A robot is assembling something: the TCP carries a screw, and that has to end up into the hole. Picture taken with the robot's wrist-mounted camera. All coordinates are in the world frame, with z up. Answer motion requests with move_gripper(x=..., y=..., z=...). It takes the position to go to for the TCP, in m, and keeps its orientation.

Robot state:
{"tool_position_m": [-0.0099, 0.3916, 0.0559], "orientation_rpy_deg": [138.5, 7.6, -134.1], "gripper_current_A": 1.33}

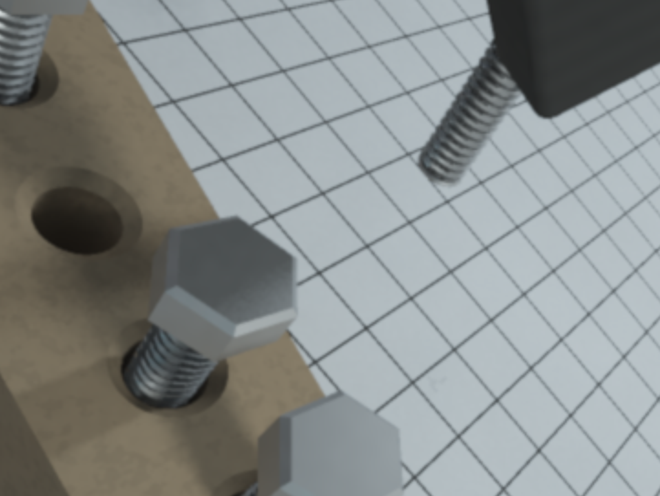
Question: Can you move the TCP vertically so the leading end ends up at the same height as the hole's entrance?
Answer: move_gripper(x=-0.0099, y=0.3916, z=0.0537)
